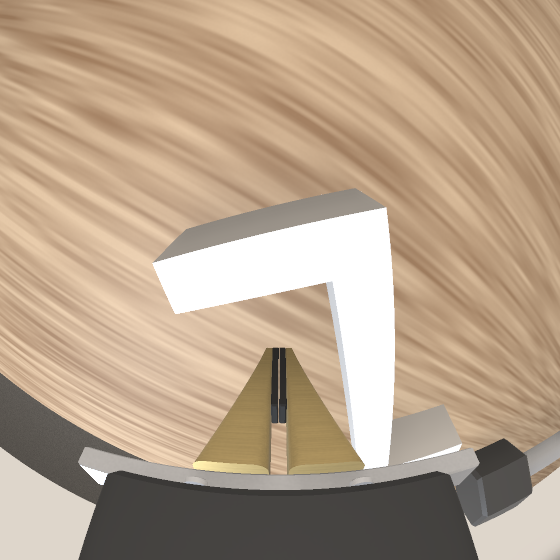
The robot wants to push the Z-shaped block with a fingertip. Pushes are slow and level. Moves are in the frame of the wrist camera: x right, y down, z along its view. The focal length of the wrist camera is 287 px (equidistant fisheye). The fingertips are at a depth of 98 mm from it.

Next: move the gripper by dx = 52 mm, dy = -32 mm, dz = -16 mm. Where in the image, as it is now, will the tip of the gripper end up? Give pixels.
[440, 264]

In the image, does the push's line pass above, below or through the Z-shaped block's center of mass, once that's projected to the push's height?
Above it

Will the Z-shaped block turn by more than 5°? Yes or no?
Yes

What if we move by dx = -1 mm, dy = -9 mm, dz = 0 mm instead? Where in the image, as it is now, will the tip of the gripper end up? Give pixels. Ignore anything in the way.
[275, 332]

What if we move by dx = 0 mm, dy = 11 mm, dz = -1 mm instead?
[279, 385]
